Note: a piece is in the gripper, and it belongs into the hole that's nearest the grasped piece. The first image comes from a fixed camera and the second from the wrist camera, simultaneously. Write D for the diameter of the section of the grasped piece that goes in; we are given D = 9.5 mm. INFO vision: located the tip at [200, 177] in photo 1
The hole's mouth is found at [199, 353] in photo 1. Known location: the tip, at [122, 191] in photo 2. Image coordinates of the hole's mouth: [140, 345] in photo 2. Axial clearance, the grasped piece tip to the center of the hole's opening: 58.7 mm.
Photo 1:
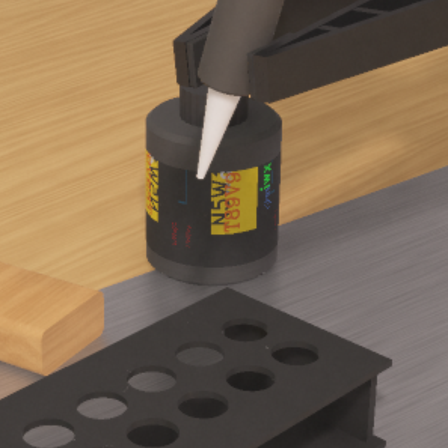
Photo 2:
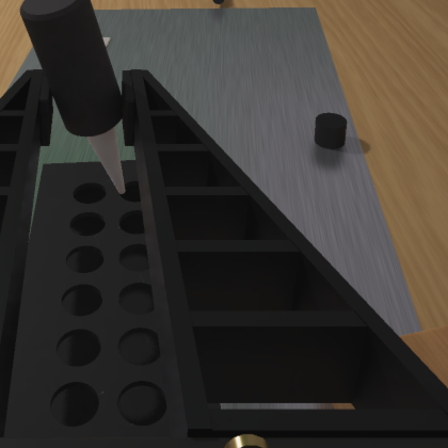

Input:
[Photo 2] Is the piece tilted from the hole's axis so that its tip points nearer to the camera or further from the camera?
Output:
Further

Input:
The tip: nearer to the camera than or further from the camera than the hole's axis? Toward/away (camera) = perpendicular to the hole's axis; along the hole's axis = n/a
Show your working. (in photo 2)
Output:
Photo 2: tip at [122, 191], hole at [140, 345]
Photo 1: tip at [200, 177], hole at [199, 353]
Let g be the gap along the axis, d the offset away from photo 2's camera, and s the offset to the right in photo 2
s ≈ -2.1 mm
In photo 2 it looks 40.7 mm out along the axis: 0.65 g + 0.76 d + 0.01 s = 40.7
In photo 1 it looks 48.7 mm out along the axis: 0.86 g - 0.39 d + 0.33 s = 48.7
Solving: g = 58.9 mm, d = 3.2 mm
So: Further

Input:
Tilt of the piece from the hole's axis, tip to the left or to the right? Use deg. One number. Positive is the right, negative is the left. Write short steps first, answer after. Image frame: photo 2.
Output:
Tip at [122, 191]
50 mm back along its center line: [72, 52]
If it were straight, that would be at [109, 33]
The difference has a component of 38.4 px to the left
At about 3.96 px/mm, that's 38.4 / 3.96 = 9.7 mm
Its tail end leans asin(9.7 / 50) = 11° that way, so its tip points to the right
So: +11
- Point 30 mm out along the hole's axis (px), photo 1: [200, 263]
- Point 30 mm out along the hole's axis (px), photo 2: [135, 275]
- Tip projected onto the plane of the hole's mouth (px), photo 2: [133, 337]
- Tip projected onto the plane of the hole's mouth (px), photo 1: [198, 360]
